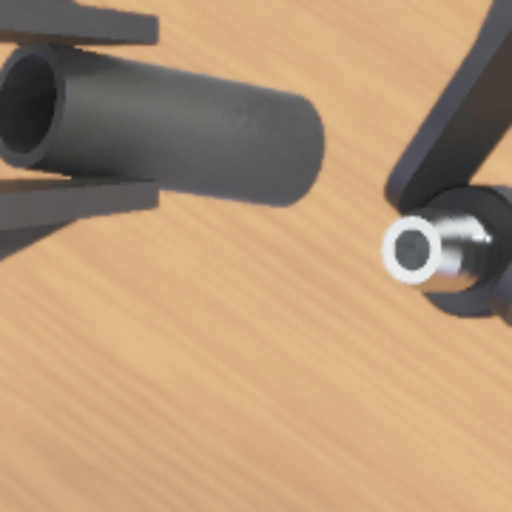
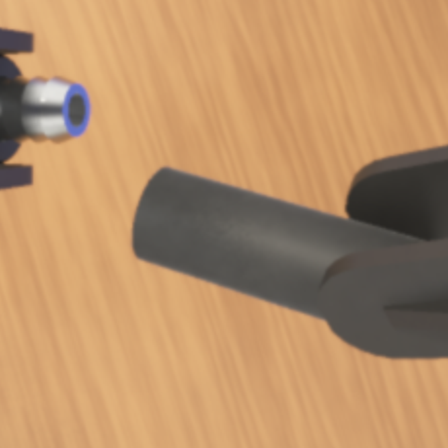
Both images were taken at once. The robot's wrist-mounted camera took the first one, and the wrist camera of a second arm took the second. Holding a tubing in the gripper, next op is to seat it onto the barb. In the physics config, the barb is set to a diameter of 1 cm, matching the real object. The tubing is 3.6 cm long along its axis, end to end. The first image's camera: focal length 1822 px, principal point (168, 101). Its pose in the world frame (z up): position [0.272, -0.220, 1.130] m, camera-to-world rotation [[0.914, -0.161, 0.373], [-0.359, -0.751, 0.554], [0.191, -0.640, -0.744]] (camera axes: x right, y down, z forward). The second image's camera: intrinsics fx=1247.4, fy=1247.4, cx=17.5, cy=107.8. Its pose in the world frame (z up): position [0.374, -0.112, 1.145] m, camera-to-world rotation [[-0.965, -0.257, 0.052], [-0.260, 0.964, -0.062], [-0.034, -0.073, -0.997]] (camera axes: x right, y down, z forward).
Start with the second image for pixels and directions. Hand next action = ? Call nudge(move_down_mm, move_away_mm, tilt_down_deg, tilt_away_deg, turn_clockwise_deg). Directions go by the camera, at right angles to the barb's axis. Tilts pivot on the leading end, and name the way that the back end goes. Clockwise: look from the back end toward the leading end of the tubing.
nudge(-14.0, 1.8, -13, -6, 0)
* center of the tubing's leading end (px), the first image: (286, 150)
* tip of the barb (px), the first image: (411, 249)
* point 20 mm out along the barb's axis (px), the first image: (320, 248)
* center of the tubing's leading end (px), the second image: (152, 212)
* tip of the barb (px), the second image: (76, 110)
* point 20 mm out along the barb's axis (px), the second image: (203, 111)
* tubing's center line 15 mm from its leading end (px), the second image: (255, 244)
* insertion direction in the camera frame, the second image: [-0.83, -0.01, 0.56]
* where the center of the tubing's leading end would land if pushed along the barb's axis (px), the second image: (66, 207)
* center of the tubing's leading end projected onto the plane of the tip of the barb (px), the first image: (348, 156)
